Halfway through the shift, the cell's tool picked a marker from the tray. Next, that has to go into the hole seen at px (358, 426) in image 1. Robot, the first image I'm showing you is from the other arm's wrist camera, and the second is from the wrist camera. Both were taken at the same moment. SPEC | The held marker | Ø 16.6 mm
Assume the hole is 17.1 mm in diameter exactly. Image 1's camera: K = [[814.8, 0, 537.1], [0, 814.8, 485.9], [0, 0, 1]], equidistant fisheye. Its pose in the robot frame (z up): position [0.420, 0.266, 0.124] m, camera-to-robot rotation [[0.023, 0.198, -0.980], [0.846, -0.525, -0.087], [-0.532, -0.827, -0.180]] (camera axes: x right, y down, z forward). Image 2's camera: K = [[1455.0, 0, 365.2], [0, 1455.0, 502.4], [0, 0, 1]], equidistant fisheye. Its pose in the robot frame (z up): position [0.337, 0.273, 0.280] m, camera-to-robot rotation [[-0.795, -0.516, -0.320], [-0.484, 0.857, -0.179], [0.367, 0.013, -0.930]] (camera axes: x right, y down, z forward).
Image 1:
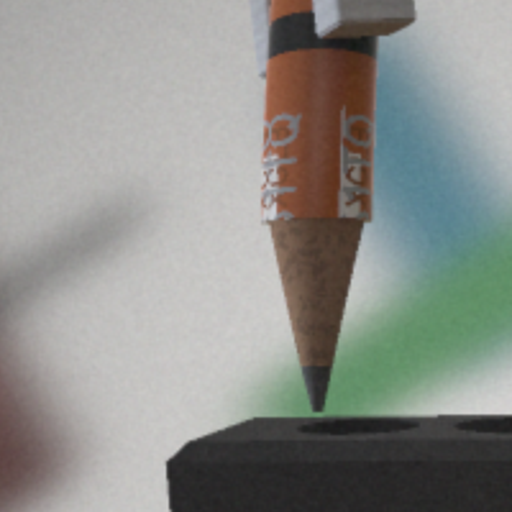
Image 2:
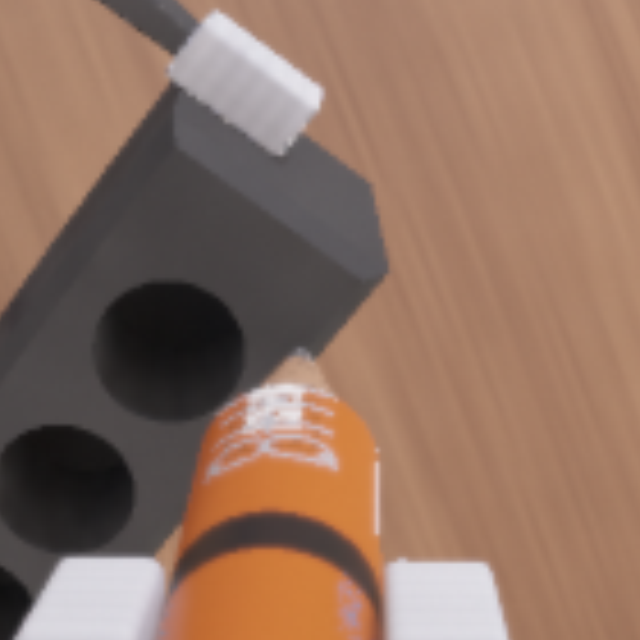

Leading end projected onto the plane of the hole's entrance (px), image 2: (300, 351)
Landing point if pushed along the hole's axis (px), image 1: (317, 416)

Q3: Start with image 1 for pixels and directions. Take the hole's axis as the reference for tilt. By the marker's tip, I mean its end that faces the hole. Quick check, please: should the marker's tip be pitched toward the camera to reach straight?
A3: Yes

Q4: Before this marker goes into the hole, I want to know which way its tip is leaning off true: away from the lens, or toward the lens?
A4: Away from the lens
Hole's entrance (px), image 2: (168, 352)
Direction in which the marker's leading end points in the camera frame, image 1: [-0.02, 0.97, 0.24]
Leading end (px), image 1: (317, 411)
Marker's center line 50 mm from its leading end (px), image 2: (276, 585)
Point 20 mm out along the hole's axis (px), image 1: (355, 278)
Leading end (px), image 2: (300, 354)

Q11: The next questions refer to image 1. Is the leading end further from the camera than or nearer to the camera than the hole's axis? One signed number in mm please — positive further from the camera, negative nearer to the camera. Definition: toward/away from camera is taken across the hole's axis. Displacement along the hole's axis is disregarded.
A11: 13.5

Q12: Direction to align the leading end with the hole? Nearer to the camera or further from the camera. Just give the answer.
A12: Nearer

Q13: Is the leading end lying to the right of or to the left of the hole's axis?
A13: Left
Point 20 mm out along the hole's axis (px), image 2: (154, 429)
